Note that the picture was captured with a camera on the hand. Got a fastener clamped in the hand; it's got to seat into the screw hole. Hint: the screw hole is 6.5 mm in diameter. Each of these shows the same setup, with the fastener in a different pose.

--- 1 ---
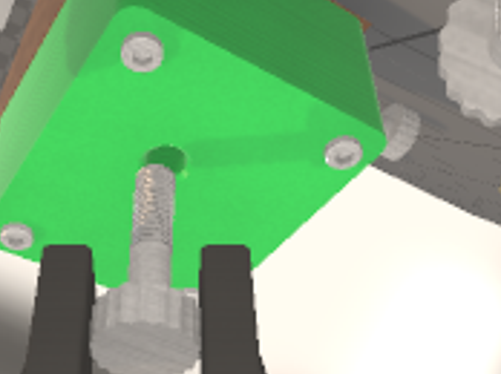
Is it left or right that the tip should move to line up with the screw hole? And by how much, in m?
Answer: Right, 0.0015 m
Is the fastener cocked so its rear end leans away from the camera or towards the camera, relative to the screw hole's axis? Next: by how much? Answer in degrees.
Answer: Away, 0.8°
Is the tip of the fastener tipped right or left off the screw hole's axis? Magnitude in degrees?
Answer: Right, 2.0°
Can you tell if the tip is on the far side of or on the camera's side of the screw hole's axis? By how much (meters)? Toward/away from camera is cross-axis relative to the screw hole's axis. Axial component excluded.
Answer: Camera's side, 0.0016 m
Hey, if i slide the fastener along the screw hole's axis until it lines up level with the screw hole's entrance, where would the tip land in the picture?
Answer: (155, 157)
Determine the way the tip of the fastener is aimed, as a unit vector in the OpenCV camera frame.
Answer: [0.04, -0.83, 0.56]

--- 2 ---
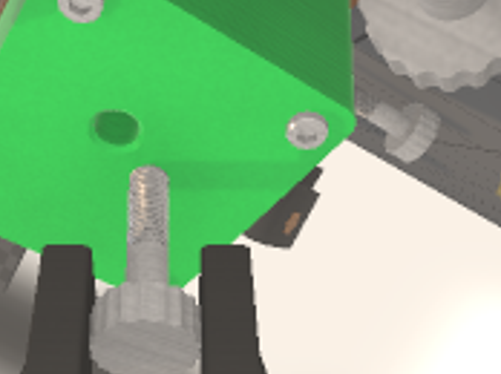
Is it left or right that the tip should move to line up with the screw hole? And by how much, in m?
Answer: Left, 0.0059 m
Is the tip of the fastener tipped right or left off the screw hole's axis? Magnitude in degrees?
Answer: Left, 5.8°
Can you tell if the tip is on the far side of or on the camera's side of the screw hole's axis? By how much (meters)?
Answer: Far side, 0.0071 m
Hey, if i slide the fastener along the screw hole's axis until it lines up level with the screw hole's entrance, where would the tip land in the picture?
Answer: (149, 175)
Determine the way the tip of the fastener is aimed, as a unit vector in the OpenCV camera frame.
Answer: [0.00, -0.82, 0.57]

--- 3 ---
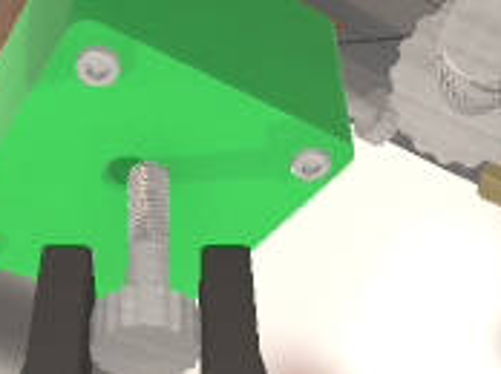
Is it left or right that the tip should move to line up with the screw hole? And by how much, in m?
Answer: Left, 0.0030 m
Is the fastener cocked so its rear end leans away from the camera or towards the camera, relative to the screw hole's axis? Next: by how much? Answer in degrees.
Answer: 0.0°
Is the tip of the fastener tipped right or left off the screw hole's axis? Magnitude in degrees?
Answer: 0.0°
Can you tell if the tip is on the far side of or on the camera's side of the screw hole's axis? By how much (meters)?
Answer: Camera's side, 0.0010 m
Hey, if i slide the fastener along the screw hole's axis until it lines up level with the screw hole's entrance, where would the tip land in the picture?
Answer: (149, 171)
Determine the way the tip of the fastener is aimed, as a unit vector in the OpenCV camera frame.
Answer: [0.00, -0.85, 0.53]
